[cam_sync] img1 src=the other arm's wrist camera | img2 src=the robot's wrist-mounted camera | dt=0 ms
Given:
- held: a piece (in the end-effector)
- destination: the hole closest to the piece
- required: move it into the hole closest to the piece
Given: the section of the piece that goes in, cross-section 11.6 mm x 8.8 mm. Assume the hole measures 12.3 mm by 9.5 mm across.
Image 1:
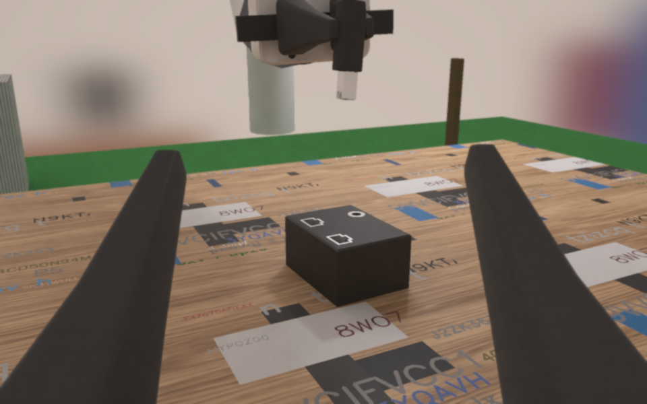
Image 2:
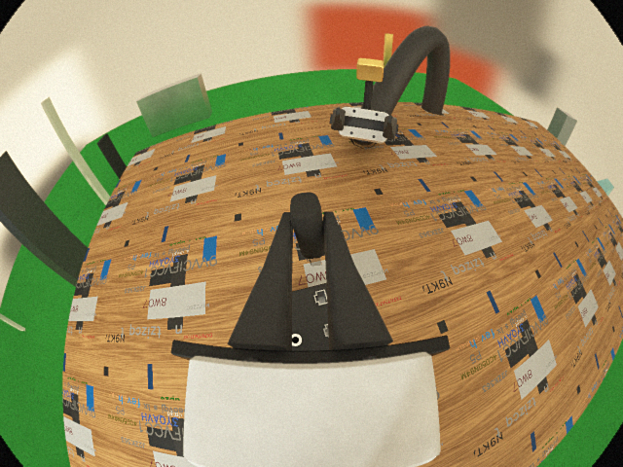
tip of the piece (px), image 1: (344, 99)
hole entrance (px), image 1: (339, 239)
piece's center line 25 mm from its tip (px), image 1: (348, 52)
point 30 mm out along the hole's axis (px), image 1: (339, 190)
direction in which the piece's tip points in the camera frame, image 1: [-0.06, 0.97, 0.24]
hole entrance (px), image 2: (321, 297)
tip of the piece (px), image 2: (316, 257)
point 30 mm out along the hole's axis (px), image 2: (321, 284)
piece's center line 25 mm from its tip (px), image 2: (311, 236)
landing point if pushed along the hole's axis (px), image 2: (318, 300)
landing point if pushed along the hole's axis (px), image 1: (342, 236)
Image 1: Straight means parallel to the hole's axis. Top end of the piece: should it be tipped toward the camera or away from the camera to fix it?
toward
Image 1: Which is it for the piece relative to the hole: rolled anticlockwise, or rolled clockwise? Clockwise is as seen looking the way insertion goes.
clockwise
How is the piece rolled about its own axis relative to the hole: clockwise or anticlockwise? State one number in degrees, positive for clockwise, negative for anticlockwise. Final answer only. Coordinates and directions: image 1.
+13
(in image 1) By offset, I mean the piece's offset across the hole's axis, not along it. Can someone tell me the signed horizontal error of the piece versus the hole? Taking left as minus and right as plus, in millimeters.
+2 mm
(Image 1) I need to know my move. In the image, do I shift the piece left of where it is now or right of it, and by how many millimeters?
Left of it, 2 mm
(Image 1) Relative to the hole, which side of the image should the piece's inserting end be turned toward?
Right
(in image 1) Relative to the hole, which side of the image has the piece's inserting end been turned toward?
Left
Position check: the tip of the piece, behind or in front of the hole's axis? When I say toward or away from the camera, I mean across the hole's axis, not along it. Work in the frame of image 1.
behind
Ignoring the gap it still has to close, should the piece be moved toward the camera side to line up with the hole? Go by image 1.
Yes
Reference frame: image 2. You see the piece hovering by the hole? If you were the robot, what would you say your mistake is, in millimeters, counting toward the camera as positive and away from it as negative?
+3 mm
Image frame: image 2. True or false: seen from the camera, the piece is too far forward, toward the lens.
True
